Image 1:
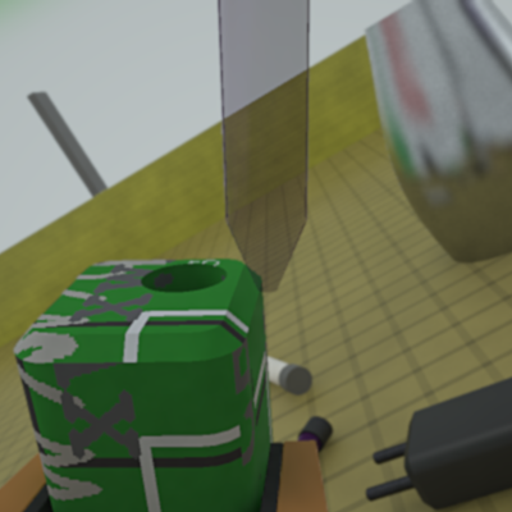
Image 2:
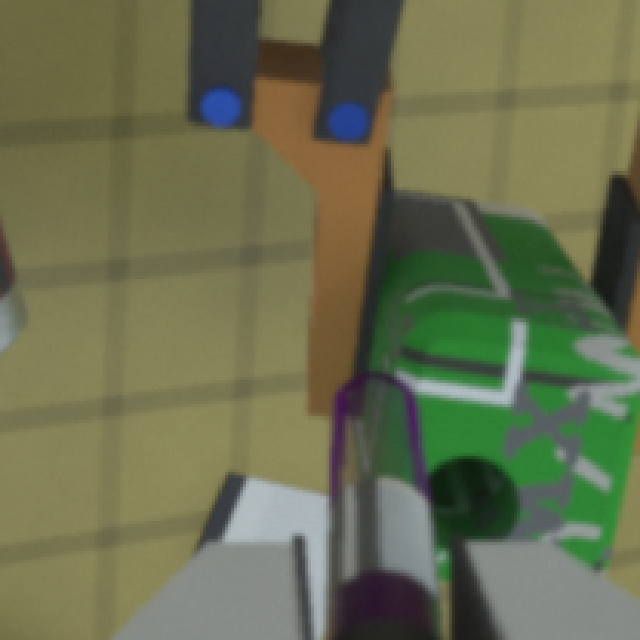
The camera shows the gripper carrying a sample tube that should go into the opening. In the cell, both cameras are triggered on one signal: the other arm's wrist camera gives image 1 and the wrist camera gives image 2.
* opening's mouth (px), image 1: (184, 277)
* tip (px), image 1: (267, 289)
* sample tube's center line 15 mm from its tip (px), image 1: (265, 159)
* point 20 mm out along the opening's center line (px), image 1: (165, 124)
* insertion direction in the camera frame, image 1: [0.04, 0.88, 0.47]
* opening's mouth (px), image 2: (467, 506)
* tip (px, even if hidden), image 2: (374, 387)
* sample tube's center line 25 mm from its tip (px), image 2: (377, 470)
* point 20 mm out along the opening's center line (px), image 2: (489, 578)
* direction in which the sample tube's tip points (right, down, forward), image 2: [0.07, -0.22, 0.97]
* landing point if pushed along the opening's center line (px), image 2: (372, 379)
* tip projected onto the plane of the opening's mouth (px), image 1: (268, 311)
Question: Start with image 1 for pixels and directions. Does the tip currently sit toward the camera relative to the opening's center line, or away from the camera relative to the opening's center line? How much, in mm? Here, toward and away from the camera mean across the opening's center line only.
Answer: toward, 15 mm
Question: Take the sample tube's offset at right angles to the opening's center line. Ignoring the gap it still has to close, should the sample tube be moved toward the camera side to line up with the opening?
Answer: No
